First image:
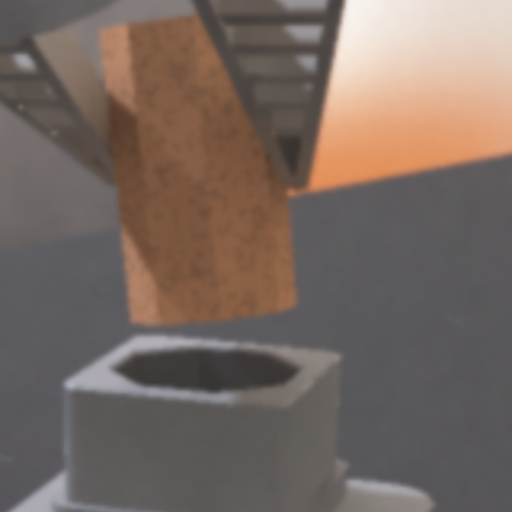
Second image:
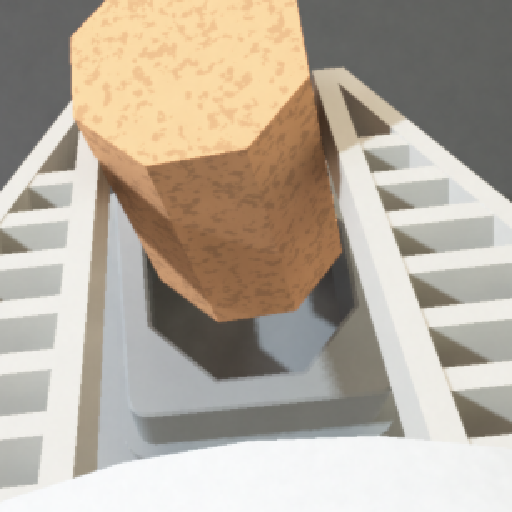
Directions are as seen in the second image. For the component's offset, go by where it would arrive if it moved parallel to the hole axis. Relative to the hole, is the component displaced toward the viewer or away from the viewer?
Away from the viewer
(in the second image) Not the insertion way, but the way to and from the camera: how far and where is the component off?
3.0 mm too far from the camera
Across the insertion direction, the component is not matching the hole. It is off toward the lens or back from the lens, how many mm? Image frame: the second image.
Back from the lens, 3.0 mm.
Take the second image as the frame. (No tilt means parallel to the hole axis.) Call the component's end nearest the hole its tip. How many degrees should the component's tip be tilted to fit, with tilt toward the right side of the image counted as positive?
-9°
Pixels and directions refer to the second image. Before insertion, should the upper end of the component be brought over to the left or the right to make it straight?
right
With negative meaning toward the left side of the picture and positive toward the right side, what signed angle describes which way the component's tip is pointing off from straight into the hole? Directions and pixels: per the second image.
+9°
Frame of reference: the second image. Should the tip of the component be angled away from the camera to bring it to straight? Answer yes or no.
yes
